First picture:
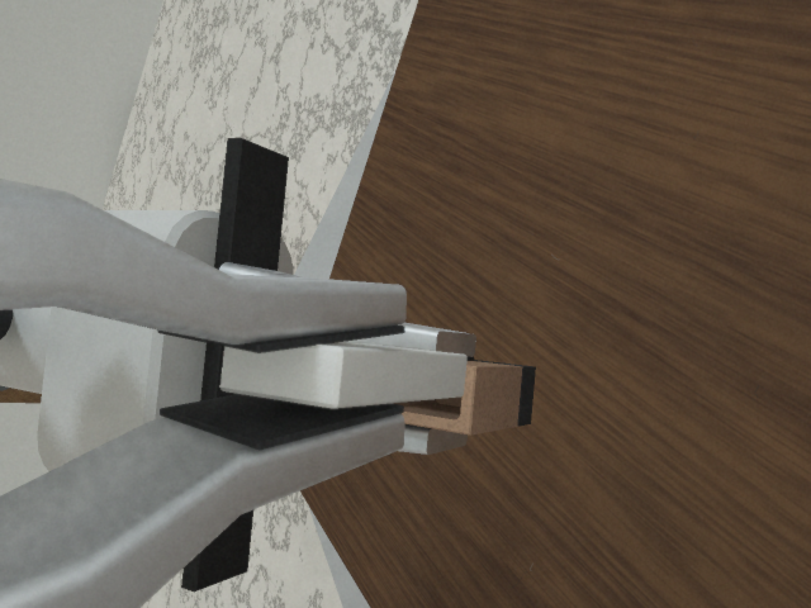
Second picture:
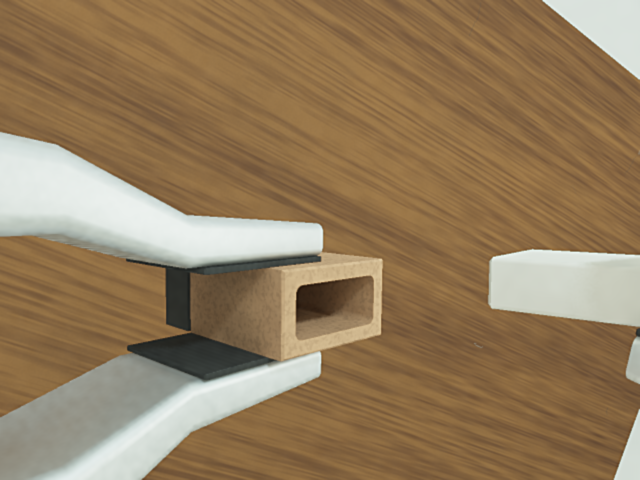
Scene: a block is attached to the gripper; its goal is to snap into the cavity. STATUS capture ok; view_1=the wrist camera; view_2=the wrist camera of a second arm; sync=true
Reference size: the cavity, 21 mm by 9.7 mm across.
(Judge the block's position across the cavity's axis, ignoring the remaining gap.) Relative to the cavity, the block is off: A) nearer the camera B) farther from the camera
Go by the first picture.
A
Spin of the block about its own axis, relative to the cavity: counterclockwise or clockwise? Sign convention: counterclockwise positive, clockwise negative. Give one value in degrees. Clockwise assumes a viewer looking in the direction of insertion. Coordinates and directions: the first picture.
0.0
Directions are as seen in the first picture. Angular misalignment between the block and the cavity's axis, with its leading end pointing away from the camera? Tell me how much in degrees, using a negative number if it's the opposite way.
5.5
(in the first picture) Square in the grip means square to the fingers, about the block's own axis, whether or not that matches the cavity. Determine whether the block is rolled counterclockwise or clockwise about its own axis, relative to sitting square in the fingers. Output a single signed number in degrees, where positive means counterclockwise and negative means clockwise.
-0.8
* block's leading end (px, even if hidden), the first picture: [419, 370]
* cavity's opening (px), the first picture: [421, 393]
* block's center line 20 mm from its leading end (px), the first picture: [369, 370]
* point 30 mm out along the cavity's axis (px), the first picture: [345, 398]
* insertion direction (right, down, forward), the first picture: [0.52, 0.08, 0.85]
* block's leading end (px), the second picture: [510, 276]
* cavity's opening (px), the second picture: [337, 306]
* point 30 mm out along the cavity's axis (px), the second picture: [489, 336]
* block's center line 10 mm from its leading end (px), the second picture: [574, 282]
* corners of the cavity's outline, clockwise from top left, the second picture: [295, 285], [374, 274], [373, 323], [295, 342]
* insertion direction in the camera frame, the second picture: [-0.71, -0.06, 0.70]
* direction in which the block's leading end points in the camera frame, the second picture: [-0.78, -0.04, 0.63]
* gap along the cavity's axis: 26 mm
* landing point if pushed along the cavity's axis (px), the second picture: [385, 262]
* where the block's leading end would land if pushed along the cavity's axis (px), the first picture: [478, 369]
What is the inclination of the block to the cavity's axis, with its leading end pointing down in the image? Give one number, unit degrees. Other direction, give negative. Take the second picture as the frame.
1.9
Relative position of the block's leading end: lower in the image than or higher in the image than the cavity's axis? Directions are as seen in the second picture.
higher
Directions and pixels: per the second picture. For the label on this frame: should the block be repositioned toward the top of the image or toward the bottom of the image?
Bottom
